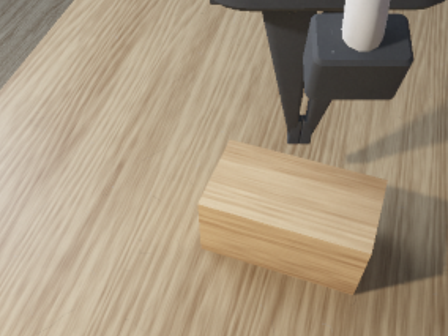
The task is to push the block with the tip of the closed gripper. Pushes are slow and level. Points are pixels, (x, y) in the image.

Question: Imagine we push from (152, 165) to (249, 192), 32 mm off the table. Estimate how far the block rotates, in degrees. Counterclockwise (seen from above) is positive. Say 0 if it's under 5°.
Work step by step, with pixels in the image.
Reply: In the image, it goes mostly right.
The center of mass is at (290, 215). Projected to the push's height, it's at (291, 207).
The push's line passes through the center of mass.
Pushing right, through the center of mass, slides it with almost no turn.
Answer: 0
